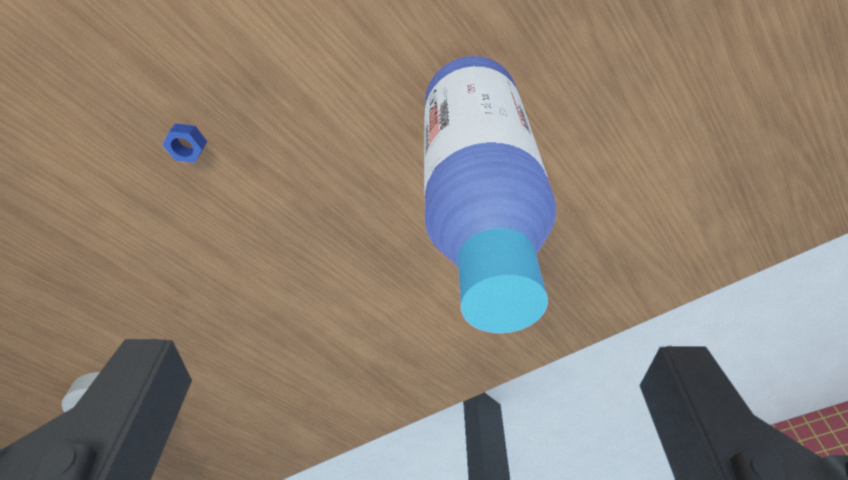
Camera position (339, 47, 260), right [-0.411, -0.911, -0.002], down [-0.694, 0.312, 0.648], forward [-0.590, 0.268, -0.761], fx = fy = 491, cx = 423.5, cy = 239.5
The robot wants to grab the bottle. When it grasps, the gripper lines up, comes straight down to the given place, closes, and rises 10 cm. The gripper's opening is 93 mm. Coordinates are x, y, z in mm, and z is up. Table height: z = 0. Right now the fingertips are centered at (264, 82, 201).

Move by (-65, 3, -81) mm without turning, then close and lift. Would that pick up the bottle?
No.

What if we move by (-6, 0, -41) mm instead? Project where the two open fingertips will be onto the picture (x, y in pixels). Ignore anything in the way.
(257, 245) and (599, 250)

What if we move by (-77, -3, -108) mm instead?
(394, 252) and (596, 255)

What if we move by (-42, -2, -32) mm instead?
(327, 346) and (637, 350)

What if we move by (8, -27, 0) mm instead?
(270, 295) and (800, 302)
